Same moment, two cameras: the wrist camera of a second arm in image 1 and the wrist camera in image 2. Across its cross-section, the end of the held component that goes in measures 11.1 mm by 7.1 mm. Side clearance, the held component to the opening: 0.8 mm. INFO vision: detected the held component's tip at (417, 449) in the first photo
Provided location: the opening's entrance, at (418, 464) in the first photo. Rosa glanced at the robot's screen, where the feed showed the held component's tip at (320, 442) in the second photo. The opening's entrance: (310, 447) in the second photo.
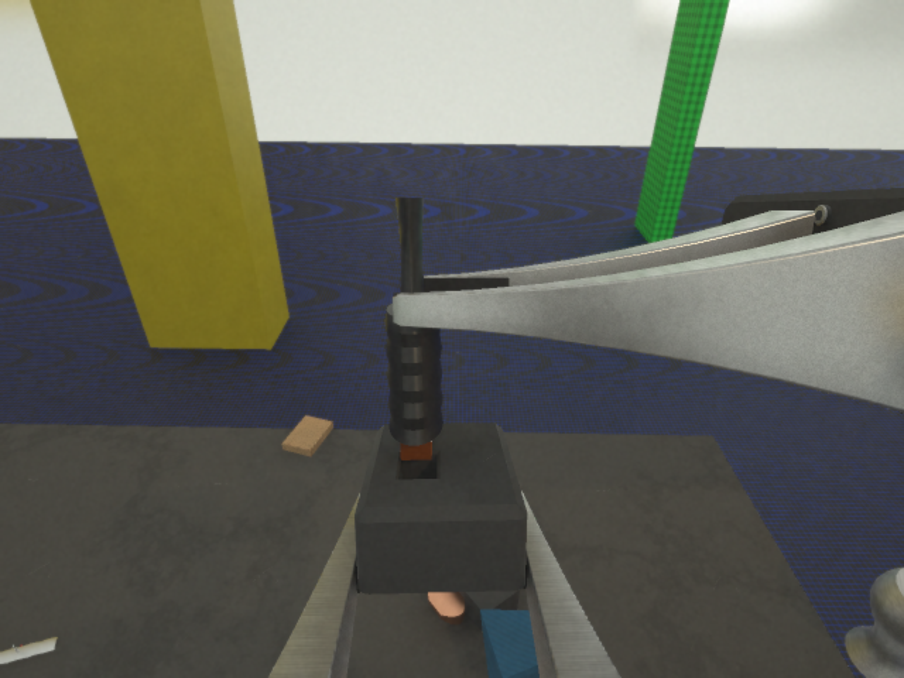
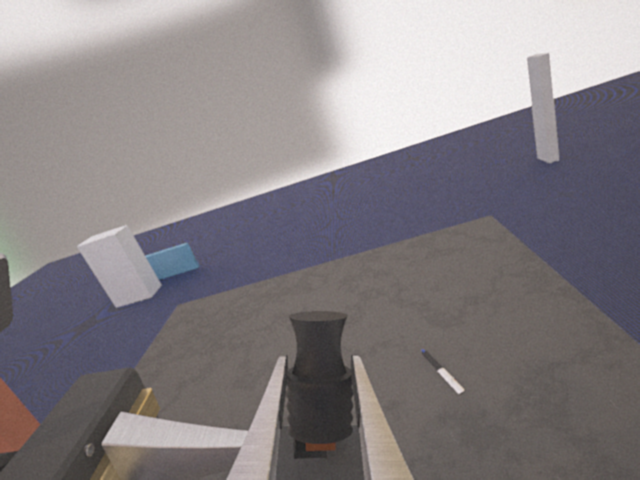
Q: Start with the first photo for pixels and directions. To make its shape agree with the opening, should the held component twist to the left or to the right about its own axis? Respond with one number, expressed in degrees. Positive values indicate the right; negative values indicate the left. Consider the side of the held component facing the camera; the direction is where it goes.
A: 0
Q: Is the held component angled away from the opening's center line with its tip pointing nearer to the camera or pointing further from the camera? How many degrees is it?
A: 0 degrees
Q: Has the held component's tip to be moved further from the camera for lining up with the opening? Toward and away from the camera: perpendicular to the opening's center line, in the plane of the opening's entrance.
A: no
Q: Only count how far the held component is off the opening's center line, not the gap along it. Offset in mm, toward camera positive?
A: -4 mm
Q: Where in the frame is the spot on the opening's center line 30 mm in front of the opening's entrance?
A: (415, 339)
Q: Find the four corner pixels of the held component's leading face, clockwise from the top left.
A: (404, 440), (431, 439), (431, 459), (401, 460)
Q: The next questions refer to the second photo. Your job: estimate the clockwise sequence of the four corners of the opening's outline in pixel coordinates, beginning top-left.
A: (295, 437), (326, 437), (327, 457), (293, 457)
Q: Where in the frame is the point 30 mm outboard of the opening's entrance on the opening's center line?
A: (309, 387)
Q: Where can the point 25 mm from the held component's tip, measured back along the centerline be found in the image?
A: (319, 393)
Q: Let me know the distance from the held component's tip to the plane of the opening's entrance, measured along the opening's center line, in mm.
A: 2
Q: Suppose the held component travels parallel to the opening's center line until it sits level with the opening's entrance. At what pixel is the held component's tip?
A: (320, 446)
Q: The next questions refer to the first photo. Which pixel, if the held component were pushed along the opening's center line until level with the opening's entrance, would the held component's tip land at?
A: (417, 456)
